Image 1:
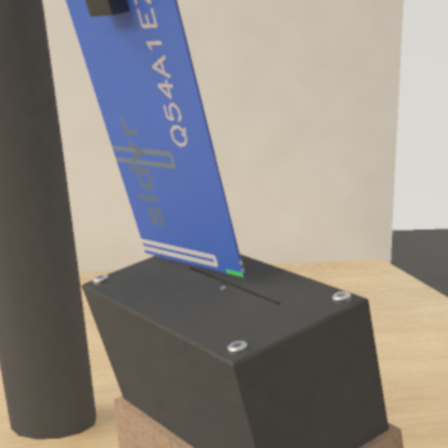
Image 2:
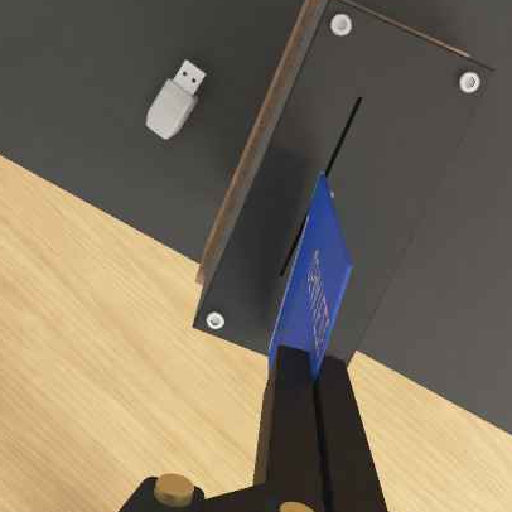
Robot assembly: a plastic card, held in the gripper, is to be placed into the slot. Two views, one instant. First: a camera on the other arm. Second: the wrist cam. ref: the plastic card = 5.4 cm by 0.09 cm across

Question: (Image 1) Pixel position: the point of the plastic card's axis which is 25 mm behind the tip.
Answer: (171, 190)
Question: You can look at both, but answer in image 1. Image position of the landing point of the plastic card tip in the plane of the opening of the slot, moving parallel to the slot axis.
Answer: (195, 273)
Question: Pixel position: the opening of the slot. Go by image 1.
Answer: (232, 284)
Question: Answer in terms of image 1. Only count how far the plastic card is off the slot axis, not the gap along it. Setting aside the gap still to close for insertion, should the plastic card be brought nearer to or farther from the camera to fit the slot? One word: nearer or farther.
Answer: nearer
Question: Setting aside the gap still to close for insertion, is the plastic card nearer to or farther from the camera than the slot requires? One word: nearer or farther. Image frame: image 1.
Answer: farther
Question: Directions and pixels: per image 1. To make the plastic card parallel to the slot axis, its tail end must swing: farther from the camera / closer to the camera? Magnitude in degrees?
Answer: 0°
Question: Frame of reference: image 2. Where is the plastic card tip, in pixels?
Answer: (294, 262)
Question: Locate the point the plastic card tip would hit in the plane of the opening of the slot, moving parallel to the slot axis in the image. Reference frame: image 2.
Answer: (294, 259)
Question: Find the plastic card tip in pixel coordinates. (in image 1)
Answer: (192, 264)
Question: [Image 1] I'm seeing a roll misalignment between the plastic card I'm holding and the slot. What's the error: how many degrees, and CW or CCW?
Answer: 8° CCW
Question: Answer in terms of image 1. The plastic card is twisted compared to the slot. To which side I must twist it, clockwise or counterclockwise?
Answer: Clockwise
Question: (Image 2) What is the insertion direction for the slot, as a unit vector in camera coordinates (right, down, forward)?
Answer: [0.01, -0.35, 0.94]
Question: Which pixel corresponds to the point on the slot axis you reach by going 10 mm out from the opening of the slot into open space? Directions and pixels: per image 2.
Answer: (321, 198)
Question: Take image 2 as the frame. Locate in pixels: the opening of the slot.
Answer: (319, 190)
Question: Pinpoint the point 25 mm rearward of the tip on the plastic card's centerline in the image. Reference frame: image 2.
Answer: (297, 291)
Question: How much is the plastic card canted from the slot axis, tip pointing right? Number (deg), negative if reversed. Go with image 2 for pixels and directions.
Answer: 0
